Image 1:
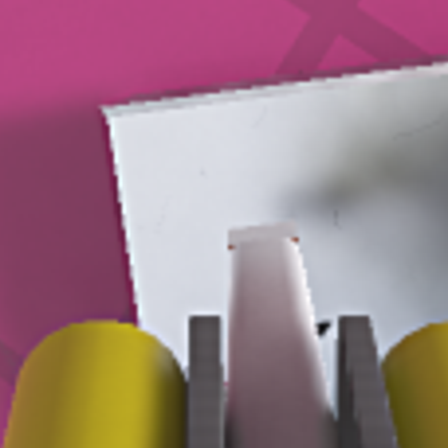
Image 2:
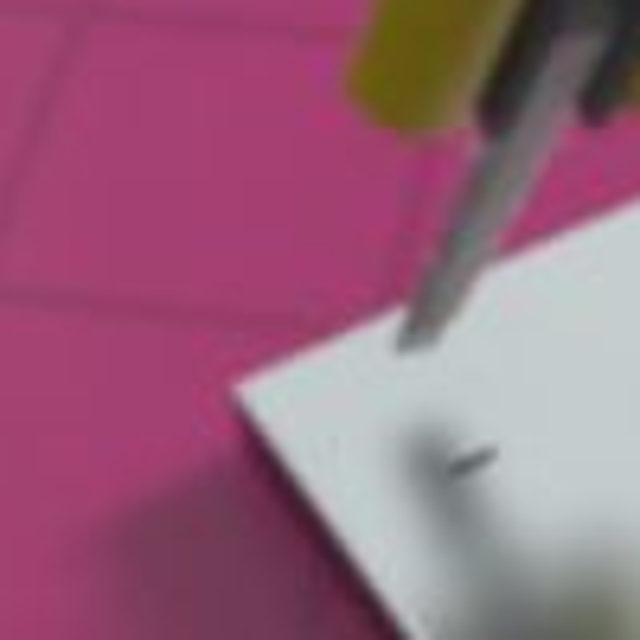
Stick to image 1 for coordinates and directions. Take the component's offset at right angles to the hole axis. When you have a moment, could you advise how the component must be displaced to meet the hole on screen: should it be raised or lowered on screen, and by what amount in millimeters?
Lowered, 10.4 mm
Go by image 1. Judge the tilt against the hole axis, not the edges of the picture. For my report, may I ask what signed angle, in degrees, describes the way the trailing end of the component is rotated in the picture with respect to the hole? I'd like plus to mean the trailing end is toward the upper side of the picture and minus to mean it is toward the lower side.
-9°
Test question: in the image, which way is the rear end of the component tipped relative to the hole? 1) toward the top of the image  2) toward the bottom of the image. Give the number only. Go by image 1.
2
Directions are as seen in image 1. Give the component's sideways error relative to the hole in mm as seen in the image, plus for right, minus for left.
-1.7 mm
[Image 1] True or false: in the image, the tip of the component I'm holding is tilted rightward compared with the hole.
False
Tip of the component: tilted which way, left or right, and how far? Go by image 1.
15° to the left
